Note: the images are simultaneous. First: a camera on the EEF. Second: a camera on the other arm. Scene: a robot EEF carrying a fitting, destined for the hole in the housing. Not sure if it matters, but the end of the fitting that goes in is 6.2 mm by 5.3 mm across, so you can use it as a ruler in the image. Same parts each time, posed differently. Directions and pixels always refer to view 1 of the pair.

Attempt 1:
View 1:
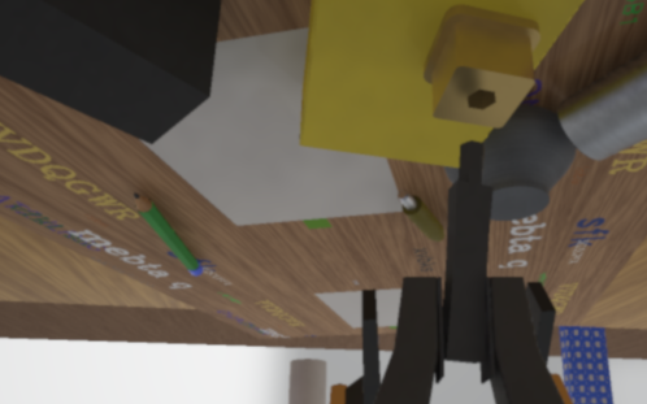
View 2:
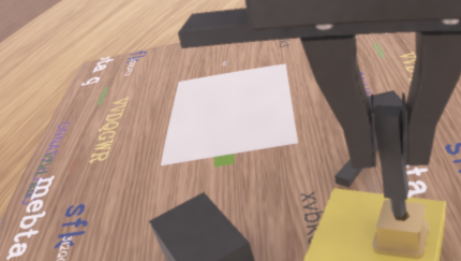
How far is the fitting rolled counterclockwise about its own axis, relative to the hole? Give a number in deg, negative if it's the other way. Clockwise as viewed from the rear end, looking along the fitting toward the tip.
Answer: -1
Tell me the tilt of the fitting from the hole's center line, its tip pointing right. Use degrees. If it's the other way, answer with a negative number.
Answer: +6
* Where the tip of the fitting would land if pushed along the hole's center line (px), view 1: (471, 116)
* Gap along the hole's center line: 8.1 mm

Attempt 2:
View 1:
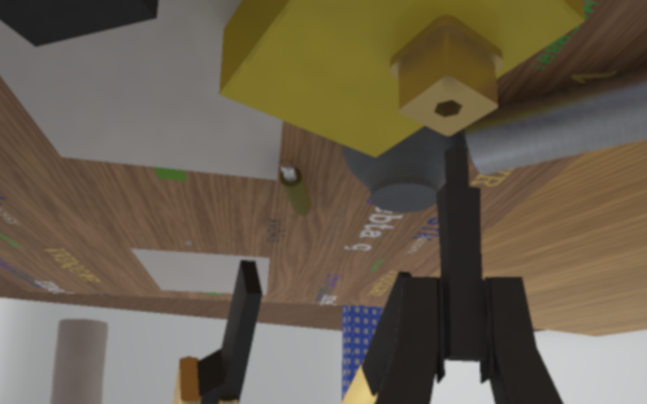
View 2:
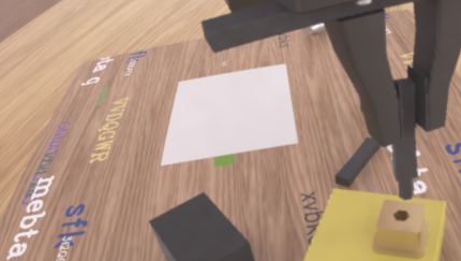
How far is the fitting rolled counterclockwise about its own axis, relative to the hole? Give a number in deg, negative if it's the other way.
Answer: +24
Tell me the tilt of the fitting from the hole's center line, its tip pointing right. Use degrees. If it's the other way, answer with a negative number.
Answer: 0
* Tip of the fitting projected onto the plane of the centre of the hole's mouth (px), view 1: (454, 111)
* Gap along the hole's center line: 10.9 mm

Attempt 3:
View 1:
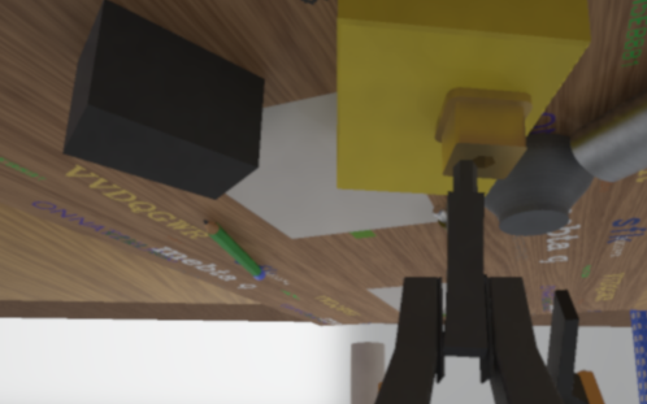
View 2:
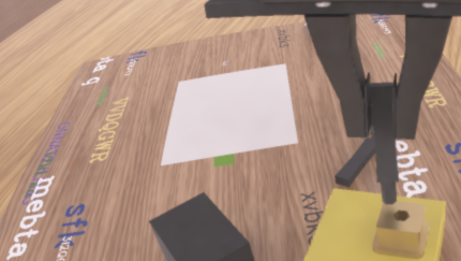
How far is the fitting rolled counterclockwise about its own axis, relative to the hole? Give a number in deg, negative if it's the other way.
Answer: +9
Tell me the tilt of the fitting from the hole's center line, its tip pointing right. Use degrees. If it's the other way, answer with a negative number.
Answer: +1
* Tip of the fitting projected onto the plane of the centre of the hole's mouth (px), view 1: (464, 153)
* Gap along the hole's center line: 3.6 mm

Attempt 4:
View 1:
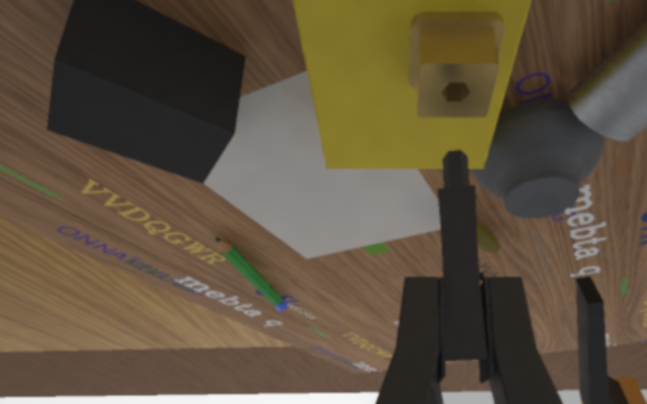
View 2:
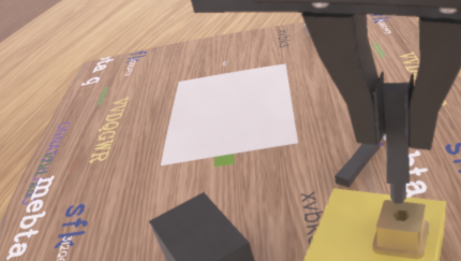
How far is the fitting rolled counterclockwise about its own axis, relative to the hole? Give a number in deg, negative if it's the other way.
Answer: +10
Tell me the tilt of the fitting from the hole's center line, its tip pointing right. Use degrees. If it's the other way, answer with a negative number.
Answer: 0
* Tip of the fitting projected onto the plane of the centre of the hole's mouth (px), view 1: (452, 109)
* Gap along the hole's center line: 14.4 mm
